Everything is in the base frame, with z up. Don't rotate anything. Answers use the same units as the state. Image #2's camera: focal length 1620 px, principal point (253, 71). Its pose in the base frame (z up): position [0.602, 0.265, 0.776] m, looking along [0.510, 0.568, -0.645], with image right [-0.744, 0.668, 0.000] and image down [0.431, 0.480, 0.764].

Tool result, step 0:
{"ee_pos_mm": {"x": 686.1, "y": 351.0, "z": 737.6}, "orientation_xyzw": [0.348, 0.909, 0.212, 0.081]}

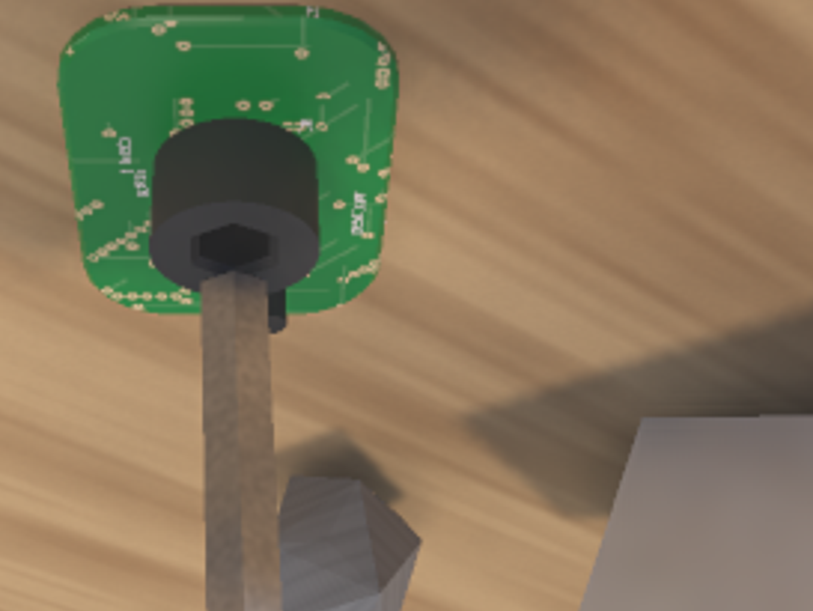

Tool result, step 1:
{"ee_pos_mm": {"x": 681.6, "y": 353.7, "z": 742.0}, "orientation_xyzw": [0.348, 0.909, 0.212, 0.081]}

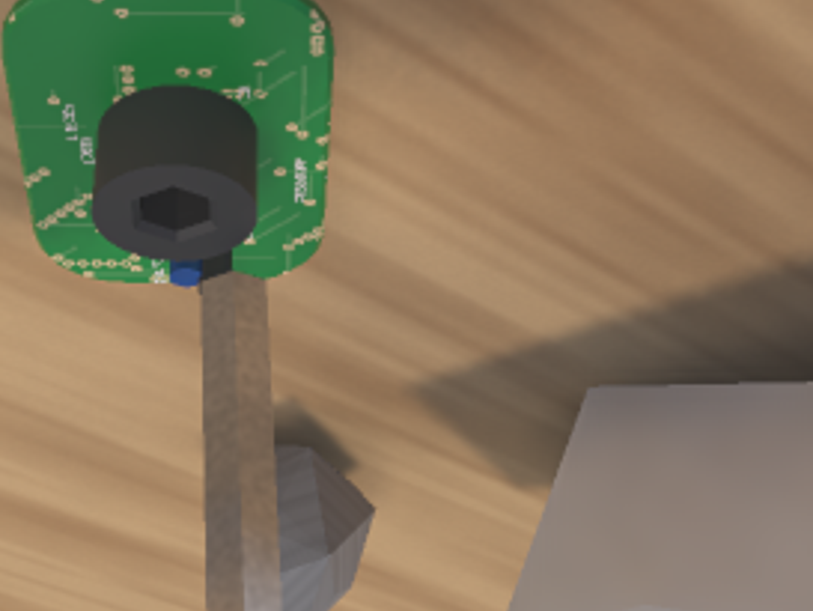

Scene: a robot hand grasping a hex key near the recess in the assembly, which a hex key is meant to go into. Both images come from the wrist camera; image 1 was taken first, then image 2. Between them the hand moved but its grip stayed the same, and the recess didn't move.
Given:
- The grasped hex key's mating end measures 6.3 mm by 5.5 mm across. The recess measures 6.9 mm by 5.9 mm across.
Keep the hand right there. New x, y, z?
{"x": 681.6, "y": 353.7, "z": 742.0}
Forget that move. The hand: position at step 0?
{"x": 686.1, "y": 351.0, "z": 737.6}
